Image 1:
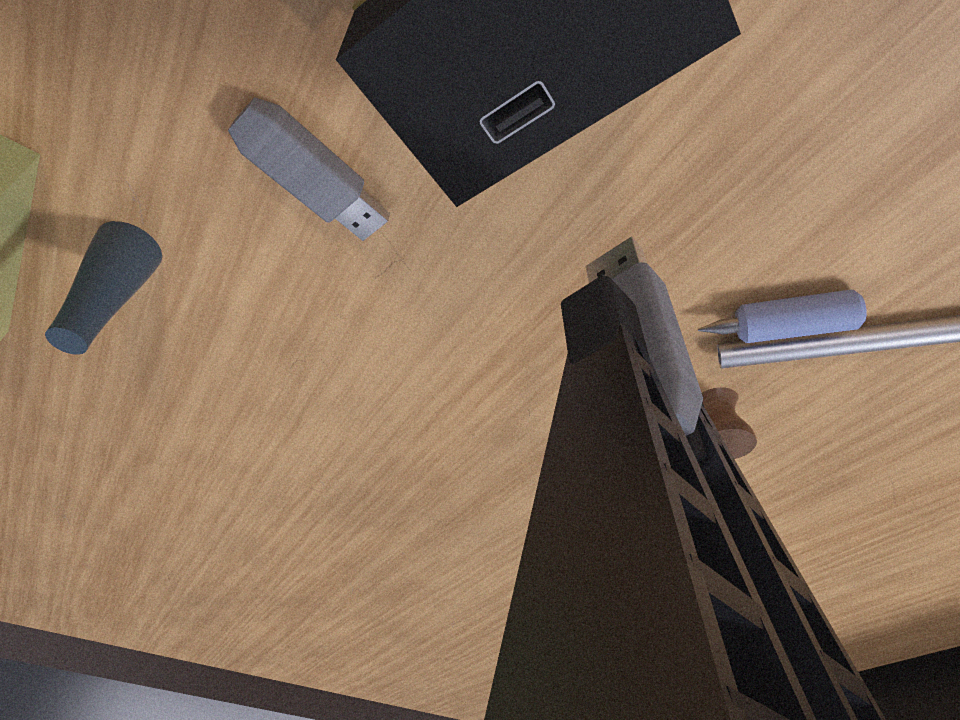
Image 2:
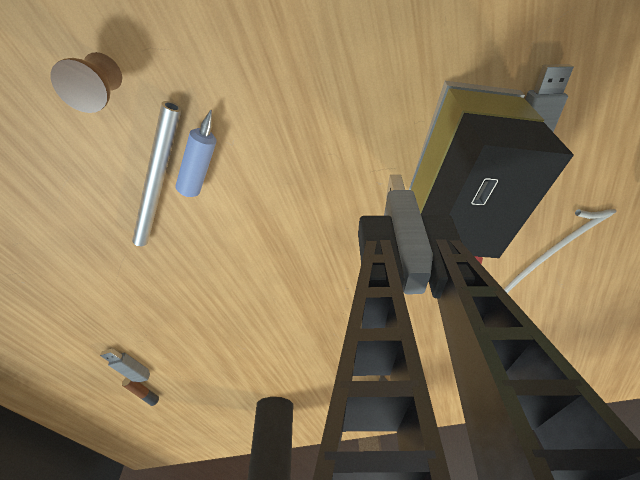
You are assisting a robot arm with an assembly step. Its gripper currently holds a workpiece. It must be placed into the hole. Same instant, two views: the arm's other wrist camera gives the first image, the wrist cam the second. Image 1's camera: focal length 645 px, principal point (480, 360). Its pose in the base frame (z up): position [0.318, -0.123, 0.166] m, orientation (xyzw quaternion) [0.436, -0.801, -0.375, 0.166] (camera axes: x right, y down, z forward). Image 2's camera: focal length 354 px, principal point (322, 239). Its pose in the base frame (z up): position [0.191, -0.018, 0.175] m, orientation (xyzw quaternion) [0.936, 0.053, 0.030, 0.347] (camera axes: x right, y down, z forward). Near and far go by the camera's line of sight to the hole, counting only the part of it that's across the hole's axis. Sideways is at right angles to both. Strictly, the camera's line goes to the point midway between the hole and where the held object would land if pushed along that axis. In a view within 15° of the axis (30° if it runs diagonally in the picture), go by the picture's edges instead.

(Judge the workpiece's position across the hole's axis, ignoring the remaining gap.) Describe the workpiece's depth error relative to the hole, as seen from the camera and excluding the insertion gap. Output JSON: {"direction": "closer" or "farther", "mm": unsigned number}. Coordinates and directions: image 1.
{"direction": "farther", "mm": 36.4}

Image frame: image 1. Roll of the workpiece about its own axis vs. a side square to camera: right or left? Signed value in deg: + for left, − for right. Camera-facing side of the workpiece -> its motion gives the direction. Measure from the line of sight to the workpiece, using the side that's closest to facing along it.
22

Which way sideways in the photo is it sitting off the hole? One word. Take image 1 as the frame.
right

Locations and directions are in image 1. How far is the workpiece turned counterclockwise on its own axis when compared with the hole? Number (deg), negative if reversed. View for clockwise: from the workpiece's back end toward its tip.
7

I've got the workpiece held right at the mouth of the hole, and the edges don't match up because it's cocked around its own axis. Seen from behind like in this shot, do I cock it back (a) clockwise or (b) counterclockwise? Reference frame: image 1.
a
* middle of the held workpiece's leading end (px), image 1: (613, 257)
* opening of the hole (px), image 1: (516, 113)
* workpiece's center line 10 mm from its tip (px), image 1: (620, 286)
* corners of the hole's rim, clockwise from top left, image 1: (480, 120), (539, 81), (553, 105), (495, 142)
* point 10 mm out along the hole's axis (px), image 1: (519, 139)
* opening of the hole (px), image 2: (484, 192)
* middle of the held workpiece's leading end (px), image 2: (393, 186)
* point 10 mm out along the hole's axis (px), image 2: (492, 208)
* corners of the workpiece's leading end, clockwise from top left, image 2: (389, 174), (401, 173), (396, 198), (385, 198)
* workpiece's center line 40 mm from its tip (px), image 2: (411, 262)
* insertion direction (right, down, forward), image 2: [-0.01, -0.71, 0.70]
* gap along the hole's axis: 0.14 cm
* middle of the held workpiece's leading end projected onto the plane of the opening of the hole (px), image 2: (392, 184)
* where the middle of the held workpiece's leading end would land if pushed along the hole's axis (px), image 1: (612, 253)

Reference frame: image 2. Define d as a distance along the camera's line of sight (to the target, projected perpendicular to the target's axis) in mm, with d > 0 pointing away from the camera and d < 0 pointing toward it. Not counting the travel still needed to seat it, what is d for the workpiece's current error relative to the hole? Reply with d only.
-22.2

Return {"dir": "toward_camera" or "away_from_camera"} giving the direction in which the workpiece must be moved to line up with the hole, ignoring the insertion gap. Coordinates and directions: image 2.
{"dir": "away_from_camera"}
